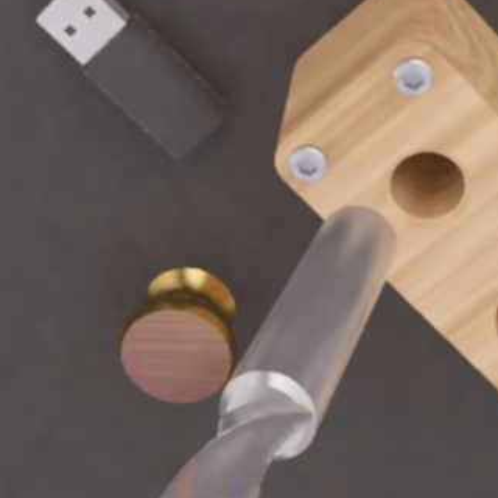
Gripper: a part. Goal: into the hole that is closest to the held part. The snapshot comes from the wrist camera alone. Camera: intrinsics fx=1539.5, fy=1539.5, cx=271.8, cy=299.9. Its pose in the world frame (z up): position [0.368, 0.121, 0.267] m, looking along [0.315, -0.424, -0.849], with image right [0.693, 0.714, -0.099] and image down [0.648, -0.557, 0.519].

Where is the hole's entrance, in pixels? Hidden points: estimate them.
(427, 188)

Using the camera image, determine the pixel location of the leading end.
(359, 239)

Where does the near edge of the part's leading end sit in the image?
(361, 210)

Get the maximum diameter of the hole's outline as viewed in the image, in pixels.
76

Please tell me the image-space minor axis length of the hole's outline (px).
67

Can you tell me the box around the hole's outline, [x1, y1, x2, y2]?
[389, 154, 465, 222]

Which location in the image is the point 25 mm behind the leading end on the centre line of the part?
(323, 308)

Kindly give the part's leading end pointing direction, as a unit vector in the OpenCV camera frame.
[0.25, -0.42, 0.87]

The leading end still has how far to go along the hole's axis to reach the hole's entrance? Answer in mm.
23.9 mm

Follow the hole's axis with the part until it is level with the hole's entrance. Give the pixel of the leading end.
(367, 169)

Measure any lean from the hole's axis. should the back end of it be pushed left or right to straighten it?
right

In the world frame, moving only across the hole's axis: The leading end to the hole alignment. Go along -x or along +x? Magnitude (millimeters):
9.3 mm +x

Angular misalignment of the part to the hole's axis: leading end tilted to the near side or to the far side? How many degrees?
6 deg to the far side

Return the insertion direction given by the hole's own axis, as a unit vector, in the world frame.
[0.00, 0.00, -1.00]

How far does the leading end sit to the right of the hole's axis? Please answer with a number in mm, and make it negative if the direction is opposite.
-10.1

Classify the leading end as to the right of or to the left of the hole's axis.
Left

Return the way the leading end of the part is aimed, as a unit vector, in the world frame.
[0.18, 0.04, -0.98]

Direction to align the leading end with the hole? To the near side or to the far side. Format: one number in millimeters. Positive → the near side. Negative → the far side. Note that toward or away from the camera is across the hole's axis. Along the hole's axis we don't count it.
-2.9
